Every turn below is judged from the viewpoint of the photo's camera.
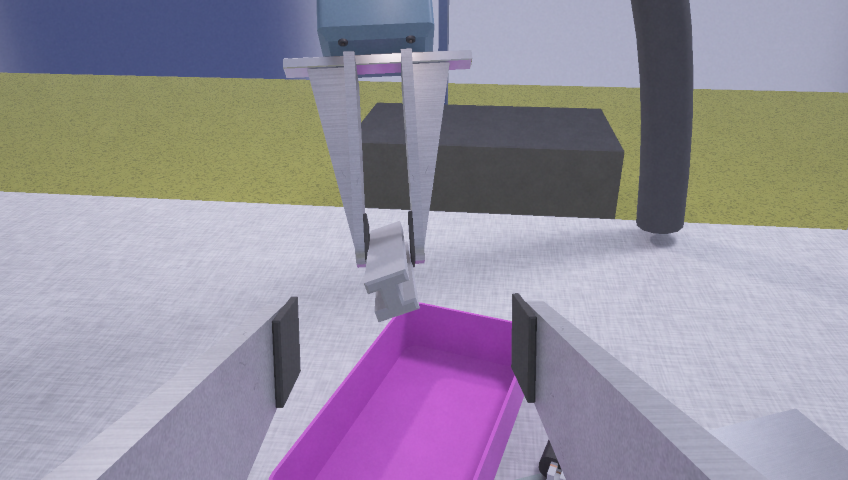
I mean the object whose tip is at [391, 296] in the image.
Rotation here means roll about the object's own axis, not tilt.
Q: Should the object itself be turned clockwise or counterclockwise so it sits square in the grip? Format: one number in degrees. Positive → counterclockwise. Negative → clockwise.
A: -15.8

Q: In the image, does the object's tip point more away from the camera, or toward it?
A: toward

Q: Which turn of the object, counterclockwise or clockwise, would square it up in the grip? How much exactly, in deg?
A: 15.8° clockwise
